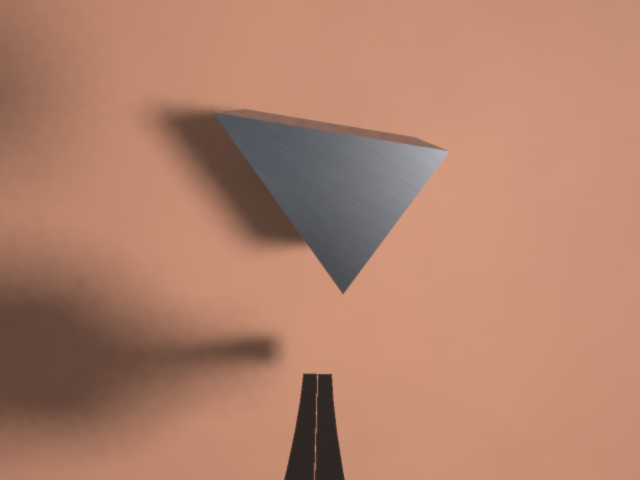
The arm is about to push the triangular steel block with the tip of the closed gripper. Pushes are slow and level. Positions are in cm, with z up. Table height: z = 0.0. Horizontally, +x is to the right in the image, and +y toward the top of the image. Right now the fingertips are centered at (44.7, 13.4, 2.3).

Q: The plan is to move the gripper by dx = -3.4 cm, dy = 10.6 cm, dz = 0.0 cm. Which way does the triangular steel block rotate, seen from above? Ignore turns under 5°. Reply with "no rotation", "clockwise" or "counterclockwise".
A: no rotation
